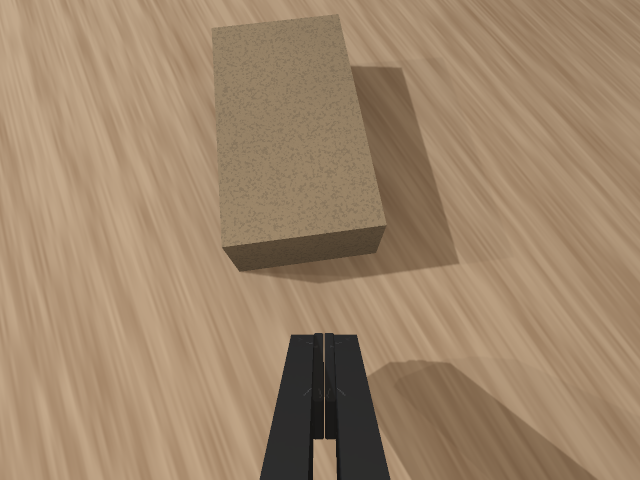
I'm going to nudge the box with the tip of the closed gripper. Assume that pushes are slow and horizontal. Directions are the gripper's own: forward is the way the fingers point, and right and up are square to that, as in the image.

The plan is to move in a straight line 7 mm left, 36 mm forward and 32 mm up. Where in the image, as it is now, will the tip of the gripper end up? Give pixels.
[301, 190]

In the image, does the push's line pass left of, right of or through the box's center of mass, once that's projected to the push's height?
Through it

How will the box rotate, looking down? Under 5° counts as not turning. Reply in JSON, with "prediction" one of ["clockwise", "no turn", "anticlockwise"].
{"prediction": "no turn"}

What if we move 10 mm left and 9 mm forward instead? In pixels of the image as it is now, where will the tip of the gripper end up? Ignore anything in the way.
[289, 329]

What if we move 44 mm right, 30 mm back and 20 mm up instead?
[584, 384]
